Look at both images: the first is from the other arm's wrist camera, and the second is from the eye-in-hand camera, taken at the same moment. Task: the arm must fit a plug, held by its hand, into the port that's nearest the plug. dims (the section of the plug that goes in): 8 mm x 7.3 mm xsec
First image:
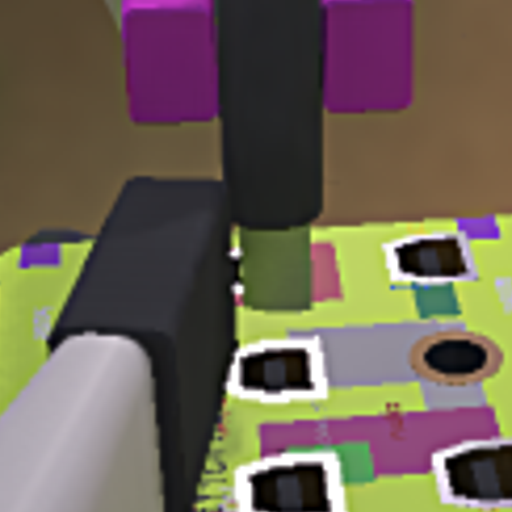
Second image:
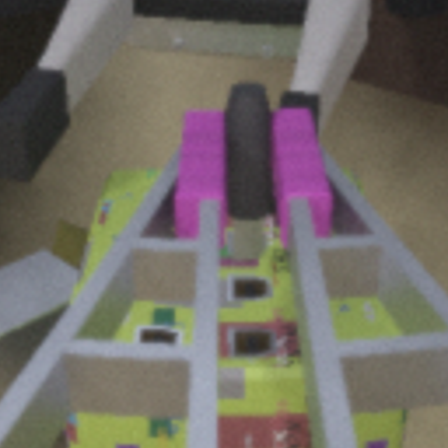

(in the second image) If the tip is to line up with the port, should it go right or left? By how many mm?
0.5 mm right
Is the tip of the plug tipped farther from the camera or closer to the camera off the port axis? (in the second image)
Closer
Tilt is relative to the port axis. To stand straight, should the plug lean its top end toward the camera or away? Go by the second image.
toward
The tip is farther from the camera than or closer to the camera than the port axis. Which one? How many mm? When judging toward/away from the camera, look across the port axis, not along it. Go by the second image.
0.4 mm farther
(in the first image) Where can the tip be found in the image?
(275, 291)
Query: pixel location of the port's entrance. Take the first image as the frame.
(275, 370)
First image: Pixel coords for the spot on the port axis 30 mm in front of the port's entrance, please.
(262, 130)
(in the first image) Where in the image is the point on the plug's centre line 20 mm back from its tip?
(270, 132)
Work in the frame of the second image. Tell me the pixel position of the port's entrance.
(250, 288)
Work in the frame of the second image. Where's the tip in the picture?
(248, 252)
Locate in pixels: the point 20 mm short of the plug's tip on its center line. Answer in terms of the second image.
(248, 178)
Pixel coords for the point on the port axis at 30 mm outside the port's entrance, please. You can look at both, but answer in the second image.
(251, 184)
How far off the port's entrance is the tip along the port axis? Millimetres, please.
10.7 mm
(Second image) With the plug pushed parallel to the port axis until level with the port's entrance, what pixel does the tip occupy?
(247, 287)
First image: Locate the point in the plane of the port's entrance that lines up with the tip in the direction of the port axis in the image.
(280, 372)
